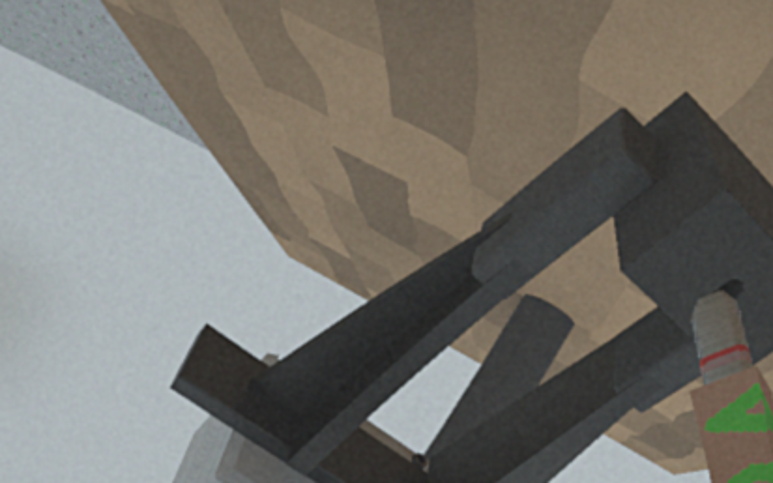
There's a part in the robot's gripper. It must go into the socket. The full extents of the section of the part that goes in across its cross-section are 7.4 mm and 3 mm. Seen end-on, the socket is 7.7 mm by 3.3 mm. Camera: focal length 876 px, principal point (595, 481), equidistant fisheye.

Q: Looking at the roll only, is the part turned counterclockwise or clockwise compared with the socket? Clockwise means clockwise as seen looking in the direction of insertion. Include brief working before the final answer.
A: Across its tip, its midline runs from (697, 304) to (725, 292)
Matched to the socket, that would run from (699, 306) to (724, 290)
So it's rolled about 14° clockwise
Final answer: Clockwise

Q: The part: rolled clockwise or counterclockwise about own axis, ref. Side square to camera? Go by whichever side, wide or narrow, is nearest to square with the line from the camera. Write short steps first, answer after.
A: Across its tip, its midline runs from (697, 304) to (725, 292)
Square to the camera, that would run from (696, 301) to (726, 295)
So it's rolled about 14° counterclockwise
Final answer: Counterclockwise

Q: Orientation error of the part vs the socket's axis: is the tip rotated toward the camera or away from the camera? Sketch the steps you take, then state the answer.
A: Tip at (711, 298)
30 mm back along its center line: (745, 461)
If it were straight, that would be at (746, 428)
The difference has a component of 34.7 px away from the camera
At about 5.69 px/mm, that's 34.7 / 5.69 = 6.1 mm
Its tail end leans asin(6.1 / 30) = 12° that way, so its tip points toward the camera
Final answer: Toward

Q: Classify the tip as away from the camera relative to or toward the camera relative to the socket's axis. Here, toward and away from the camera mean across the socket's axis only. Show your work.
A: Tip at (711, 298), socket at (724, 295)
Gap along the axis ≈ 14.9 mm
Pushed straight in, it lands at (698, 250)
Its miss has a component of 50.3 px toward the camera
Scale that way ≈ 5.02 px/mm
Offset = 50.3 / 5.02 = 10.0 mm
Final answer: Toward
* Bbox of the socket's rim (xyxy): [705, 279, 744, 310]
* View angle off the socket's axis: 34 degrees
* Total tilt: 12 degrees
